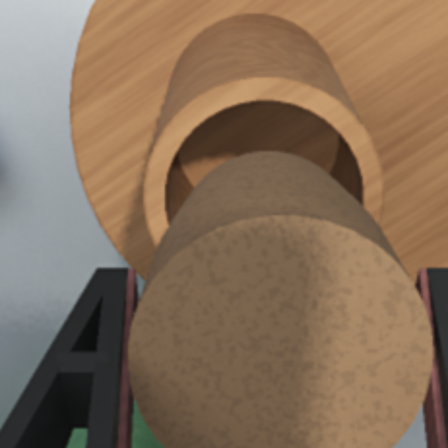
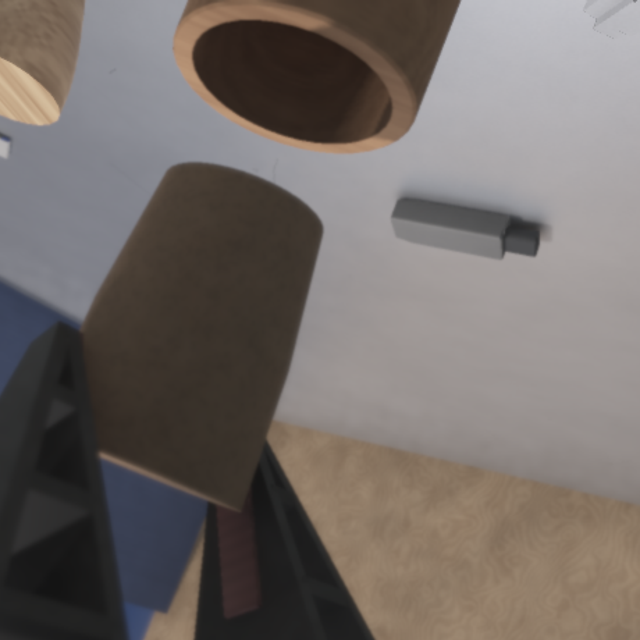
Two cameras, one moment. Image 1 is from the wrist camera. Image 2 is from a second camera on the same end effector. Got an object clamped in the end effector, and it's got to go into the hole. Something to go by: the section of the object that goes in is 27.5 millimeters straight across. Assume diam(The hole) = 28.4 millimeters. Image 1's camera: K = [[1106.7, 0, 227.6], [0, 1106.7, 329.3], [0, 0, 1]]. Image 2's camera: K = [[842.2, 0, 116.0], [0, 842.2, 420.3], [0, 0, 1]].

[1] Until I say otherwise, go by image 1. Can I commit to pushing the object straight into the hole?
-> Yes. It's lined up and straight, so push it straight in.
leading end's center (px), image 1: (267, 238)
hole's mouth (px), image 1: (264, 199)
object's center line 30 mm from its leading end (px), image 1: (276, 329)
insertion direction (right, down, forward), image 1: [0.00, -0.39, 0.92]
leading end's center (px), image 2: (242, 206)
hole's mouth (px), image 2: (289, 87)
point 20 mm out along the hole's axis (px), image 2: (235, 221)
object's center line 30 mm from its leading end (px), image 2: (159, 412)
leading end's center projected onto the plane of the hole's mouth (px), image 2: (289, 88)
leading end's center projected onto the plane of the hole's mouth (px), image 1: (263, 199)
